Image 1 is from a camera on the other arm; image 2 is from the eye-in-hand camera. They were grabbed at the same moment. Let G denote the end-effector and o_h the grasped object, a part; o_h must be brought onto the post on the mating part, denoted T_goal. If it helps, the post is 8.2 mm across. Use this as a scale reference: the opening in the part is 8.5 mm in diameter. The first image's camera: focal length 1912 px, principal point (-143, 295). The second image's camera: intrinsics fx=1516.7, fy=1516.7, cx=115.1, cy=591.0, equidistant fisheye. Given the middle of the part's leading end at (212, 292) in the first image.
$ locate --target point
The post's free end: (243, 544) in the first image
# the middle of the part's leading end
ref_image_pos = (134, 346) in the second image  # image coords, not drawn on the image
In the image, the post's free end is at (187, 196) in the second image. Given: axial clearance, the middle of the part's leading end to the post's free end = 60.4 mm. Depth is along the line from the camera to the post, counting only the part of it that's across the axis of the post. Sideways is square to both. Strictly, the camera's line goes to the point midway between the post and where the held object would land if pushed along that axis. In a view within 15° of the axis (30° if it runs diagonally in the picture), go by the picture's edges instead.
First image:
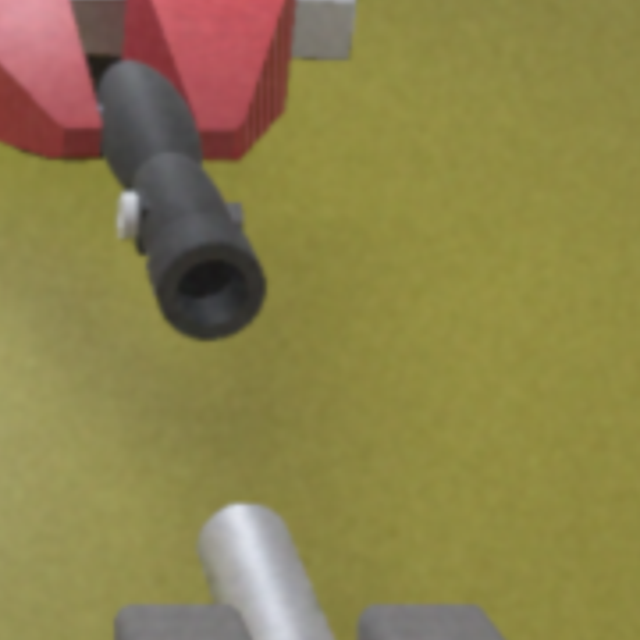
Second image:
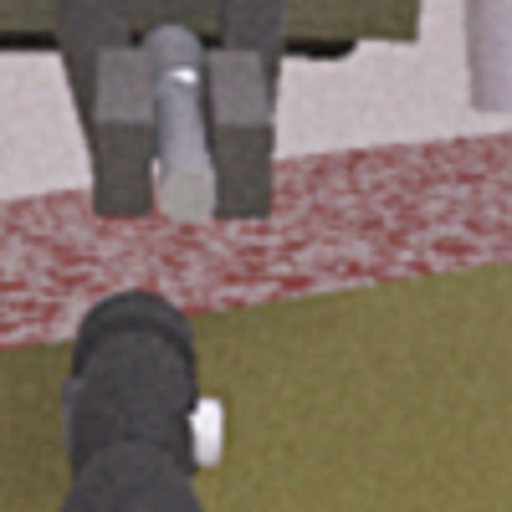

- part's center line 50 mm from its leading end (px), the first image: (154, 151)
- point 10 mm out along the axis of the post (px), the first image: (223, 491)
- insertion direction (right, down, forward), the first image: [0.00, 0.37, -0.93]
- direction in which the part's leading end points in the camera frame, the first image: [0.00, 0.40, -0.92]
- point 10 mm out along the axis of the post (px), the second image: (190, 215)
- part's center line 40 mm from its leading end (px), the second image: (131, 507)
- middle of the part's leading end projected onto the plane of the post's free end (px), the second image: (135, 196)
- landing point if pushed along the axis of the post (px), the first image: (328, 545)
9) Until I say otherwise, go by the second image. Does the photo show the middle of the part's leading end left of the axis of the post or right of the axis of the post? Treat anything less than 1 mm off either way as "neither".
left
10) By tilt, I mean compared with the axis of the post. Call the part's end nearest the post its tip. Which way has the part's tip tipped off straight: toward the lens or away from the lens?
Away from the lens, by 2°.
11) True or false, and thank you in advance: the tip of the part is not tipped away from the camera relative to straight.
False
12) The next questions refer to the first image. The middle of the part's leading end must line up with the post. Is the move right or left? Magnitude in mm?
left, 6.9 mm
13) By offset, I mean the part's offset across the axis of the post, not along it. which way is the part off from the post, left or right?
right
